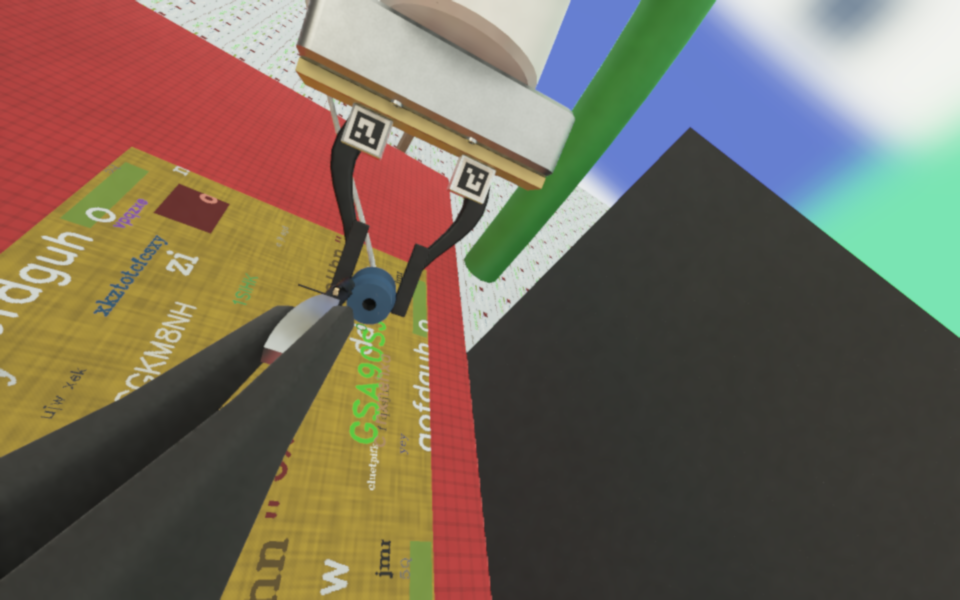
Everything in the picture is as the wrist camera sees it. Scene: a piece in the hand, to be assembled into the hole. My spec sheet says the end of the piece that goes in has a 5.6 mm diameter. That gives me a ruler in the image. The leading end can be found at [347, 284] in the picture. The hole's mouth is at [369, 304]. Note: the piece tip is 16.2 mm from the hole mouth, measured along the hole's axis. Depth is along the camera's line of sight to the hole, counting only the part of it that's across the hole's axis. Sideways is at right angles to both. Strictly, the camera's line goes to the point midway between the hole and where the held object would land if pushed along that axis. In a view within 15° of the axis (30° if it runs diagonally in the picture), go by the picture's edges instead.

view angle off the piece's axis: 25 deg
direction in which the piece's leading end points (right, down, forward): [-0.02, -0.34, 0.94]
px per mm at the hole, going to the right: 2.4

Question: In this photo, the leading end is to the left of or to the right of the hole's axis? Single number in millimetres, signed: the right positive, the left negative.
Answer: -10.5

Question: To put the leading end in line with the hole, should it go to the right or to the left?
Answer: right
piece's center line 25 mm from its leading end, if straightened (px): [337, 307]

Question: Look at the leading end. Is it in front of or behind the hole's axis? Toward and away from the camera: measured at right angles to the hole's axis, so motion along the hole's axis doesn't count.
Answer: in front

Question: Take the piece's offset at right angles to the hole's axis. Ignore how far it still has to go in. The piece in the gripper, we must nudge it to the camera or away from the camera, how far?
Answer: Away from the camera, 11.7 mm.
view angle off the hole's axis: 21 deg
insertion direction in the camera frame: [-0.18, -0.34, 0.92]
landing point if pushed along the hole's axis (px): [353, 272]

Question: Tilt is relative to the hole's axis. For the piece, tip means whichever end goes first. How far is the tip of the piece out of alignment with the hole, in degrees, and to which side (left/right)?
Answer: 9 degrees, right
